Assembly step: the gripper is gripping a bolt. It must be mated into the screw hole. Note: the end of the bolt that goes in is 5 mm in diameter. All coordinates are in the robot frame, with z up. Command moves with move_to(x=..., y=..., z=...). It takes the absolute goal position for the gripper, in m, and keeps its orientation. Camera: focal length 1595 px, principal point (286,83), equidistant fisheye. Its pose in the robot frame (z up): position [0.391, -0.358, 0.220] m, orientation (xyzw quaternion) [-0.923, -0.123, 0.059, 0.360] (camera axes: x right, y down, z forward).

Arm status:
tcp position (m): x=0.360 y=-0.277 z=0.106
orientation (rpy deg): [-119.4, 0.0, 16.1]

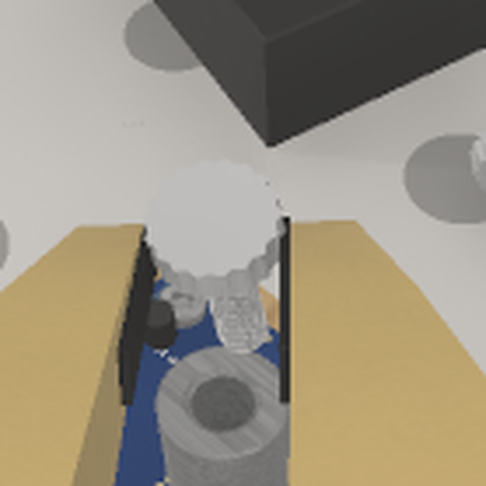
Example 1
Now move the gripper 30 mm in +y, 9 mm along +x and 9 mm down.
move_to(x=0.369, y=-0.247, z=0.097)

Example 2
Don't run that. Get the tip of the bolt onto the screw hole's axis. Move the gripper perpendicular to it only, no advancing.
move_to(x=0.358, y=-0.279, z=0.106)
